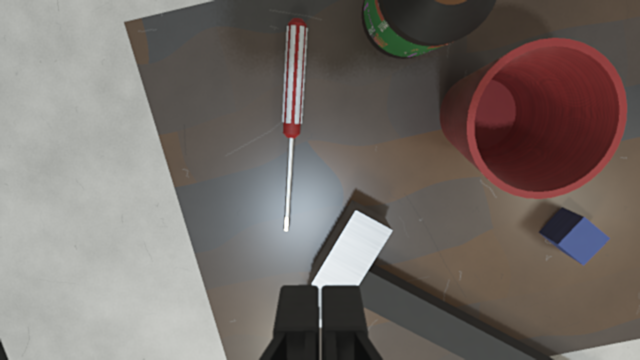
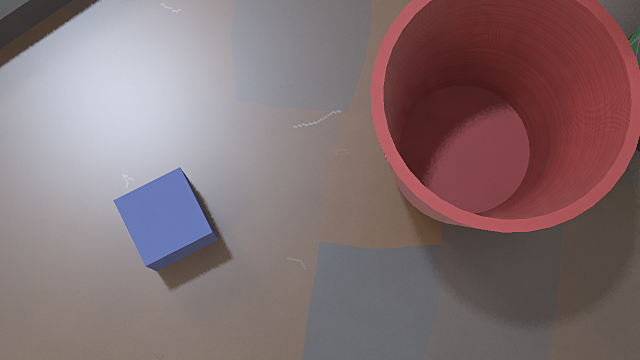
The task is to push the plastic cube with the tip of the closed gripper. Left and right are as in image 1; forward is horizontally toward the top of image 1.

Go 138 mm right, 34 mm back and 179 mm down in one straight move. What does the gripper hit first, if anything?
Nothing
